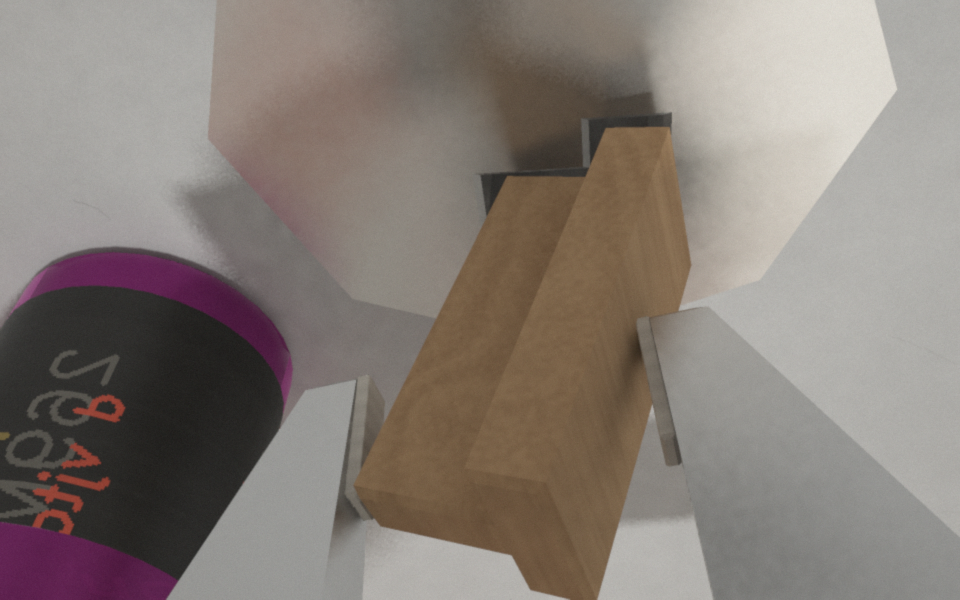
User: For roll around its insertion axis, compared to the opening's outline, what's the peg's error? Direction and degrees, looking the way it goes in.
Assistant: Counterclockwise 9°
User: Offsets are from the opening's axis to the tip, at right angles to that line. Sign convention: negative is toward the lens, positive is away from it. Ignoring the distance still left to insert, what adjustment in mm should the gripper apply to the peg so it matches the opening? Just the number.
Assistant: 5.0
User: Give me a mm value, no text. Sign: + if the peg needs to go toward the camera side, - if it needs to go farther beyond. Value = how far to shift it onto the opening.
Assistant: -5.0
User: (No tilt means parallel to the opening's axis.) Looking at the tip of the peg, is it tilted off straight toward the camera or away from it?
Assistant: Toward
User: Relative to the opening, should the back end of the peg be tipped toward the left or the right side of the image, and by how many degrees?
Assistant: Toward the right side, 18 degrees
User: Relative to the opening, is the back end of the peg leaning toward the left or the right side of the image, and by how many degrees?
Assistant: Toward the left side, 18 degrees
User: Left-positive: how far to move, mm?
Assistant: 3.3 mm
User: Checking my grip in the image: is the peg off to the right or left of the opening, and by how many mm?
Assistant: Right, 3.3 mm
